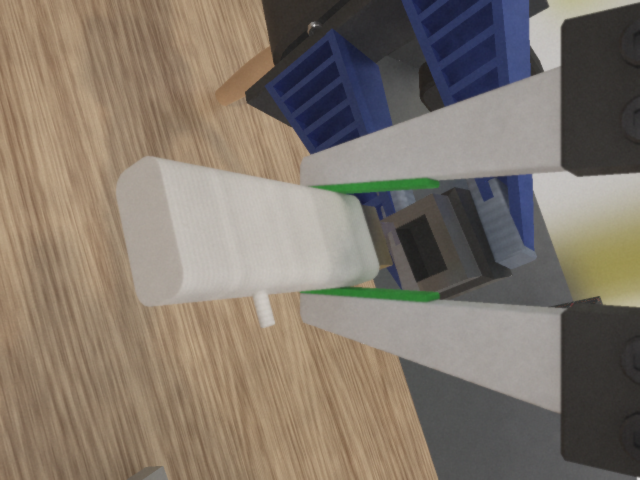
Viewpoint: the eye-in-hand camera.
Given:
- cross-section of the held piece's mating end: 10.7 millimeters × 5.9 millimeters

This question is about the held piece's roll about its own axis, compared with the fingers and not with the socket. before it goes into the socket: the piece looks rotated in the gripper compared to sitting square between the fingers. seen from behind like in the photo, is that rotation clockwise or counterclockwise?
counterclockwise
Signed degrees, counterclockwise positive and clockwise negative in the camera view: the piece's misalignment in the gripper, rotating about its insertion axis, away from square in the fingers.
19.9°
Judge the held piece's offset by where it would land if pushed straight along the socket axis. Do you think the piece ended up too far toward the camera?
No
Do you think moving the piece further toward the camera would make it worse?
No
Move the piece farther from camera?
No
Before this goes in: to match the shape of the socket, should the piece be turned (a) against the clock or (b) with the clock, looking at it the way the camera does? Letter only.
a
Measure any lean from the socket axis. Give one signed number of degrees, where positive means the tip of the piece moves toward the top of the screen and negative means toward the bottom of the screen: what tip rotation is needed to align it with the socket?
1.7
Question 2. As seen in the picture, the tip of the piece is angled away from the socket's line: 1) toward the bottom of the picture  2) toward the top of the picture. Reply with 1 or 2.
1
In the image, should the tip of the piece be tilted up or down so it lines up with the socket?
up
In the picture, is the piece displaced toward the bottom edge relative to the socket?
No
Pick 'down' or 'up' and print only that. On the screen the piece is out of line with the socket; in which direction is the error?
up
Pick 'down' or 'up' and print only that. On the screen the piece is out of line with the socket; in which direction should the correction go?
down
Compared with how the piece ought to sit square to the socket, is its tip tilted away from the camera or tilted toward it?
Away from the camera
